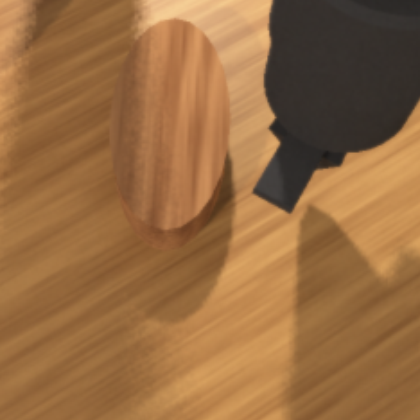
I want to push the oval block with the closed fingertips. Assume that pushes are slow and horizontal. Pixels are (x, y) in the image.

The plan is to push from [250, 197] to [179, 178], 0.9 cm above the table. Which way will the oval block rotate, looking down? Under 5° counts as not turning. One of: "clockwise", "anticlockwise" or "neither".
clockwise
